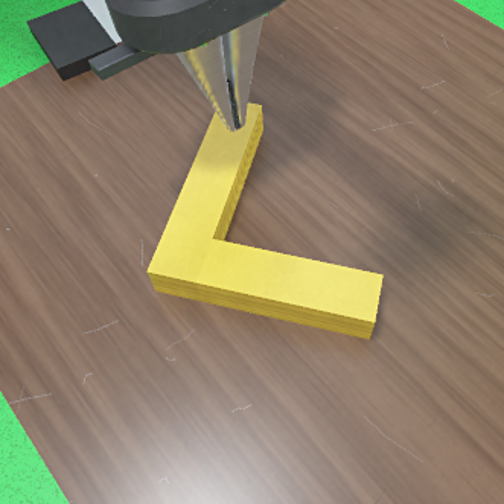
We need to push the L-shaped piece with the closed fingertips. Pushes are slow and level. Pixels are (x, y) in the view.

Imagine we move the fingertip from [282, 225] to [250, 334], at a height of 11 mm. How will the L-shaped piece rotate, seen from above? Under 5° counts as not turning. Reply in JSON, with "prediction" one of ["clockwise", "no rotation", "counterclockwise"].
{"prediction": "clockwise"}
